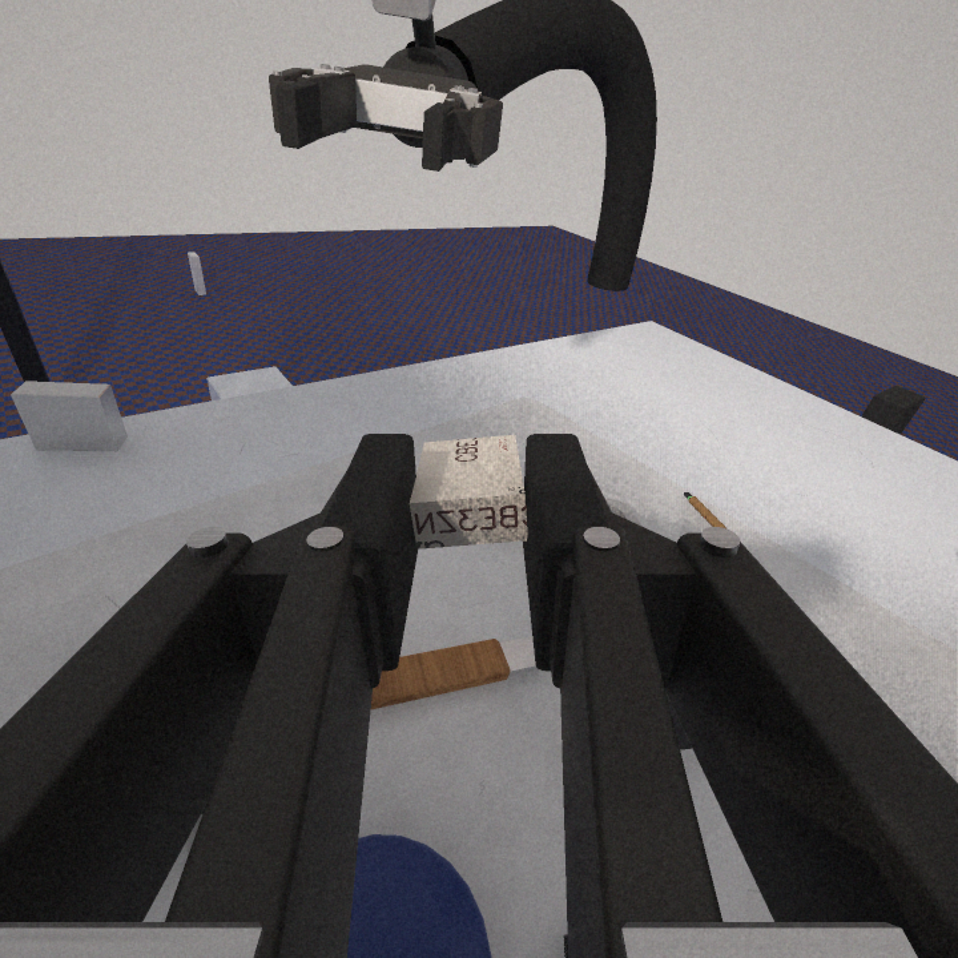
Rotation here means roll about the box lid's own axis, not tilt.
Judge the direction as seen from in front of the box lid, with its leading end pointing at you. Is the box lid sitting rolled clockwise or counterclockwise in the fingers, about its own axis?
Clockwise
